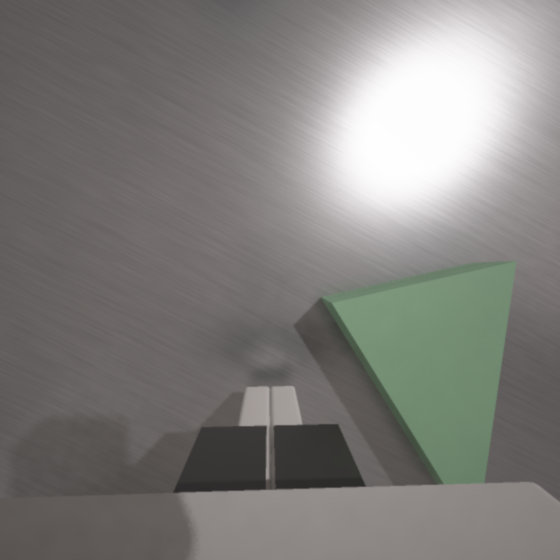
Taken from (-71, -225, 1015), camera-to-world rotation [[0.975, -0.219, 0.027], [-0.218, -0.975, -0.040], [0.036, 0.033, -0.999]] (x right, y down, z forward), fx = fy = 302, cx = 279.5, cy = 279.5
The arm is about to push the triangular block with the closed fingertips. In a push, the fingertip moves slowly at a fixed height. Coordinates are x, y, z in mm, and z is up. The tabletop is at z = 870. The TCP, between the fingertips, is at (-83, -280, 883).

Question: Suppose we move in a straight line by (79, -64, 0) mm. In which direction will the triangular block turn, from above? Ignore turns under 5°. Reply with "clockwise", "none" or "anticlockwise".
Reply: anticlockwise
